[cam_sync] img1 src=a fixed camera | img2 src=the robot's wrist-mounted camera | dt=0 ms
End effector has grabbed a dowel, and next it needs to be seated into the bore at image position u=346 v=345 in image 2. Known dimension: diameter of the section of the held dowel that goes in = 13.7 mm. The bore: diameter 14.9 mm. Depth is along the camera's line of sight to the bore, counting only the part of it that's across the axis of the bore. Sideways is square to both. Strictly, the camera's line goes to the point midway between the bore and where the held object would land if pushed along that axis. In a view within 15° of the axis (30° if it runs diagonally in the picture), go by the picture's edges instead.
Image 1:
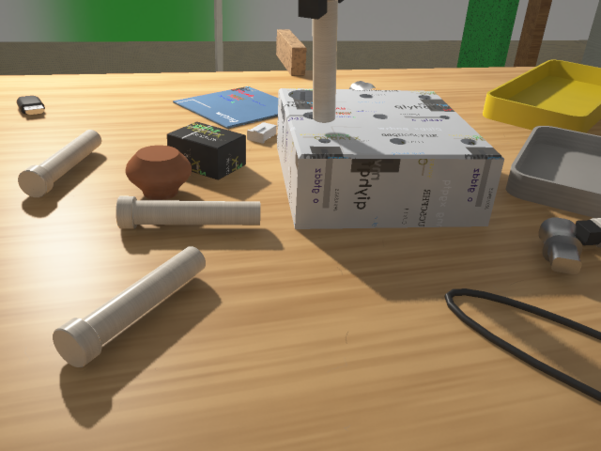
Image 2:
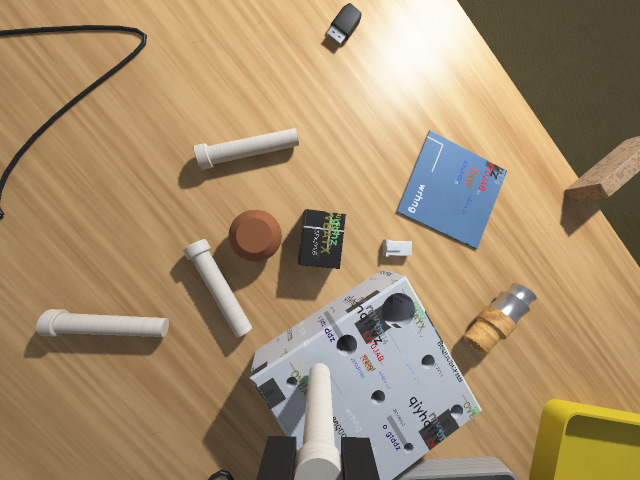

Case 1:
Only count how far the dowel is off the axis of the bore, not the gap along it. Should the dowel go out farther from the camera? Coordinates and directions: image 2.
No

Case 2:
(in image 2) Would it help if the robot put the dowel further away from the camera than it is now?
No

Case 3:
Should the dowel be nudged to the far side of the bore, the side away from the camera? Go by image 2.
No

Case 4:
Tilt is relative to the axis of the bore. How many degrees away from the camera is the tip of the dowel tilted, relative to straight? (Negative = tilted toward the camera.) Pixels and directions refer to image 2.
3.9°

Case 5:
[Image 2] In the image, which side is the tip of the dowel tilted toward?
Right

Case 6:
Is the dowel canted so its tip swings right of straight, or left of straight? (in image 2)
Right

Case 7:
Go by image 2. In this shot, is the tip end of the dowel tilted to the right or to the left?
It's tilted to the right.

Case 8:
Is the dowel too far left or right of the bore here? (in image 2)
left

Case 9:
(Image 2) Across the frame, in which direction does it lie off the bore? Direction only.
left

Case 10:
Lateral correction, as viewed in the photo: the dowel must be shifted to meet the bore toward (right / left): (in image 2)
Right
